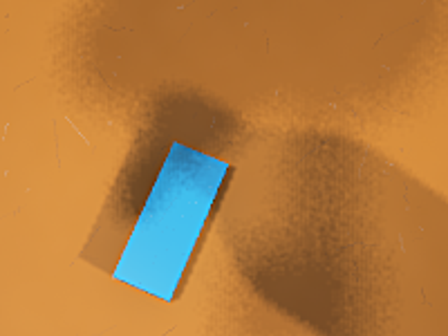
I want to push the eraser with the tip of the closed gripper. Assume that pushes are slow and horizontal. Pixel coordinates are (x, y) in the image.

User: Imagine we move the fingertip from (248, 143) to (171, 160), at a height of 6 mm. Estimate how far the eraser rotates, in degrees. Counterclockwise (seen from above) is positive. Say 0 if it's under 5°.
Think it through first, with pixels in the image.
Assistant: In the image, it goes mostly left.
The center of mass is at (171, 222).
The push's line passes above the center of mass.
Pushing left, above the center of mass, turns it counterclockwise.
Answer: 25
